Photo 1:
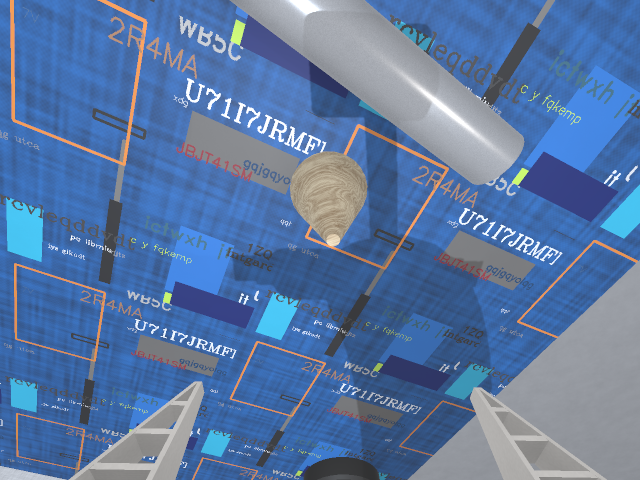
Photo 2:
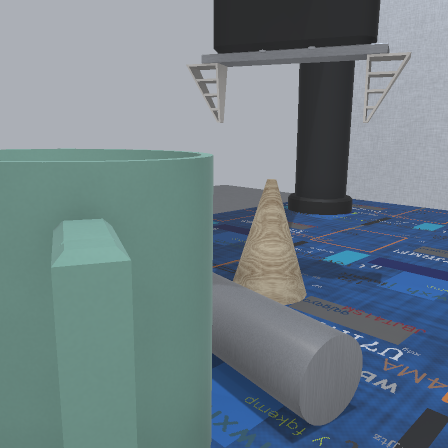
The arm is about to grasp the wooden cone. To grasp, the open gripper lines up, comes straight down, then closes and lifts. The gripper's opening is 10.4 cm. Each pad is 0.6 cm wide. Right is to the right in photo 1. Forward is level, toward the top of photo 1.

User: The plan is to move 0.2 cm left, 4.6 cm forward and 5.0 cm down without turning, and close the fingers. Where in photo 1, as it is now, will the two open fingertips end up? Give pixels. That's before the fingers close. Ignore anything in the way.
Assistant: [220, 226] and [440, 232]

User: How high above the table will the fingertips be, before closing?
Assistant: 6.3 cm

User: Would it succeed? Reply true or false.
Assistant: true

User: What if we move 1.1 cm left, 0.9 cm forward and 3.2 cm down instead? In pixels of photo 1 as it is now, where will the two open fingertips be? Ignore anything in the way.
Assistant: [200, 313] and [421, 319]

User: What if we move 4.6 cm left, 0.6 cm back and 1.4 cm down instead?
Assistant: [111, 367] and [350, 372]

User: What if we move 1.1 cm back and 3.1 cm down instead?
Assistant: [229, 347] and [437, 351]

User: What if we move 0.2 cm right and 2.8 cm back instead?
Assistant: [219, 431] and [461, 436]
